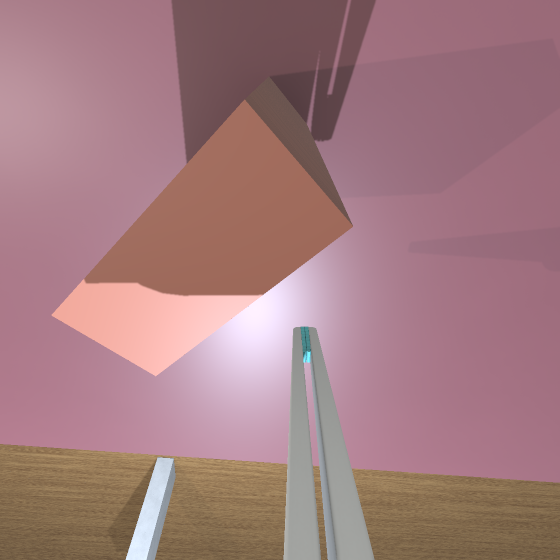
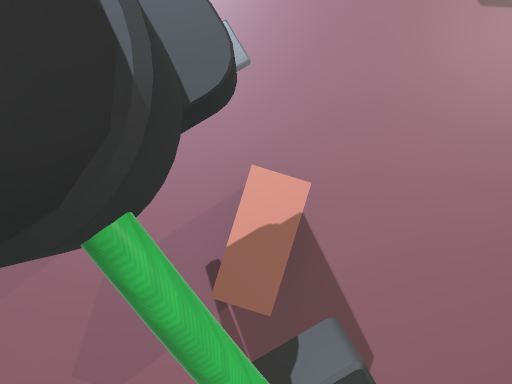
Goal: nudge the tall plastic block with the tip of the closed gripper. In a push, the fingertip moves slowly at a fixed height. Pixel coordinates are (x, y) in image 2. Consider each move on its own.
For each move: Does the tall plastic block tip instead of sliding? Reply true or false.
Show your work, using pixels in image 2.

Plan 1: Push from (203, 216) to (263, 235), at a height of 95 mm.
Center of mass: (260, 233)
The push is 95 mm up, and the edge of the base is 15 mm past the center of mass.
Tipping takes table friction over about 0.2, and most tables have more.
Answer: true

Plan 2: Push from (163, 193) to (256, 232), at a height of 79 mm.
Center of mass: (260, 233)
The push is 79 mm up, and the edge of the base is 15 mm past the center of mass.
Tipping takes table friction over about 0.2, and most tables have more.
Answer: true
